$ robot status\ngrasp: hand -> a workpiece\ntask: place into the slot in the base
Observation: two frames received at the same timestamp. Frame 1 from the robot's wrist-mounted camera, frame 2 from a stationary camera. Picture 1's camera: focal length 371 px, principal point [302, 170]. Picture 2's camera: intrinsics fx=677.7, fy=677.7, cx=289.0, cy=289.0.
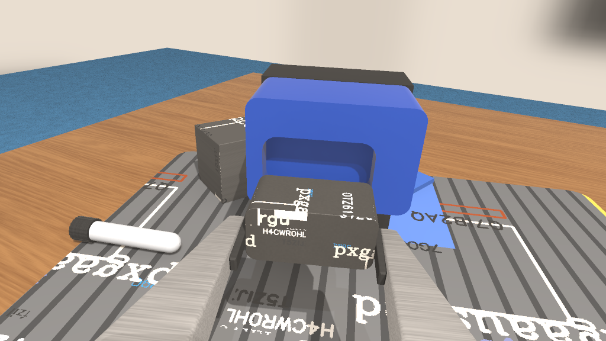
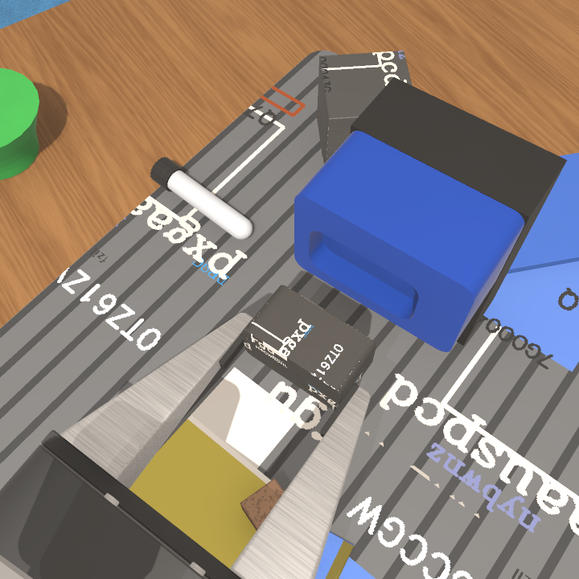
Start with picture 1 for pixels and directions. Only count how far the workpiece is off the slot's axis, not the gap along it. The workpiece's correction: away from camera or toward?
Toward the camera.
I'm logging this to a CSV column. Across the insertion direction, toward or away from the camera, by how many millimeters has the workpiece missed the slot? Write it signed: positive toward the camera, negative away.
-2.6
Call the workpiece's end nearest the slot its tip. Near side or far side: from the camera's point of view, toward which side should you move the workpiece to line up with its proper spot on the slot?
Near side
